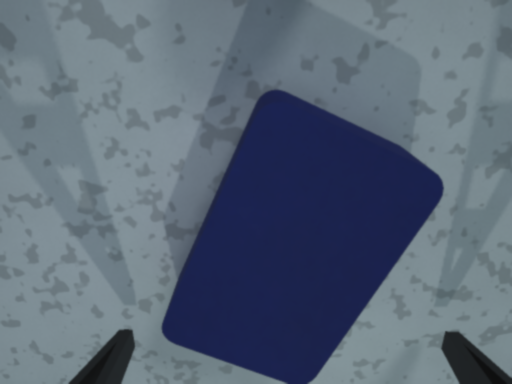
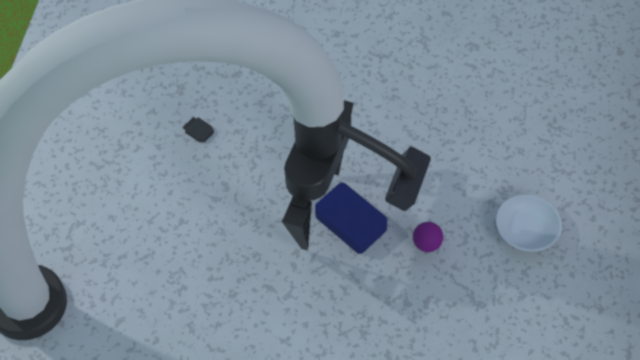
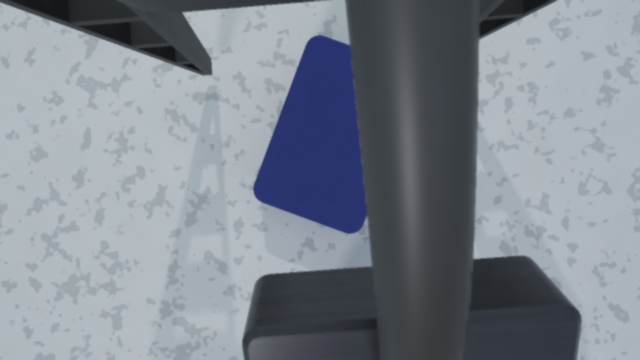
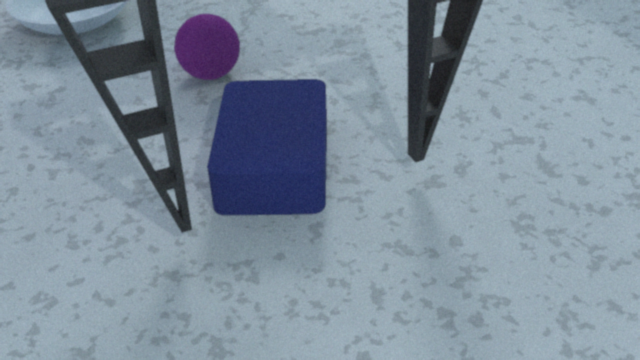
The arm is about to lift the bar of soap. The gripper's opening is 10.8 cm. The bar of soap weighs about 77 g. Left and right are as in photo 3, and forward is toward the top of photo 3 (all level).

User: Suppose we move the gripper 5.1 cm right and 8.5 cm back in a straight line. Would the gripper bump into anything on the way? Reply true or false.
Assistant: true
